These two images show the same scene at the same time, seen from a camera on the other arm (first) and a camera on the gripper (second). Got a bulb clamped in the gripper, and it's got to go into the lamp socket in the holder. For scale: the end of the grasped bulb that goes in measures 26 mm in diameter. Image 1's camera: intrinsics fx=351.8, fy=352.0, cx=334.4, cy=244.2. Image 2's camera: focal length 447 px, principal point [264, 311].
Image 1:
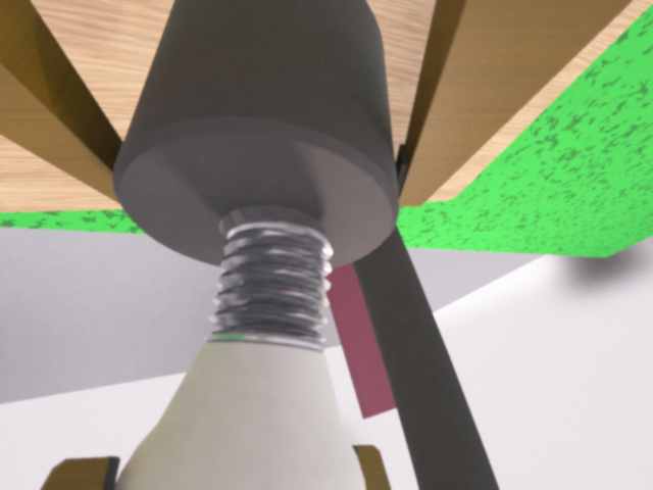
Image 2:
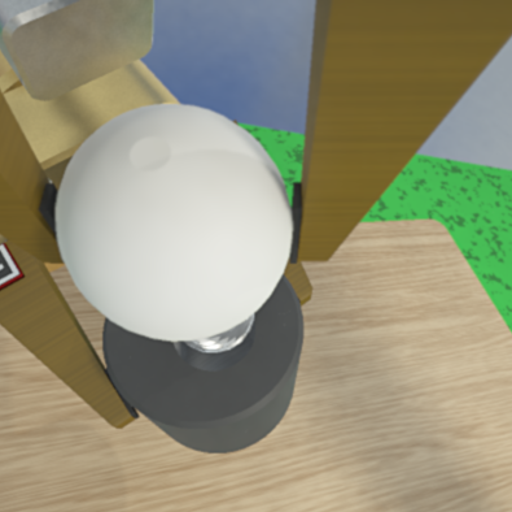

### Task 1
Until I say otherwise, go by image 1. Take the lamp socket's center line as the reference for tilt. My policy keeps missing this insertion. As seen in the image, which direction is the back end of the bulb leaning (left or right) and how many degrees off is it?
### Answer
Left, 2.9 degrees
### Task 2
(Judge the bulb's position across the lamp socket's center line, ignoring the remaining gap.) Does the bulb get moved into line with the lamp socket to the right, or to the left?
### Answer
left
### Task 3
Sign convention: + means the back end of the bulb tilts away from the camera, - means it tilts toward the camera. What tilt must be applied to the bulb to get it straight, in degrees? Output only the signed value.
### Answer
-4.6
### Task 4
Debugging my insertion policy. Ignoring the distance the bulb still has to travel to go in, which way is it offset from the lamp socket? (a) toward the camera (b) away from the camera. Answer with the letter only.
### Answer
a
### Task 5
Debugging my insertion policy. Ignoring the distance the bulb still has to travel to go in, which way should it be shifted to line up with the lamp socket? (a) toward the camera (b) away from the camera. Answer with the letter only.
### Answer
b
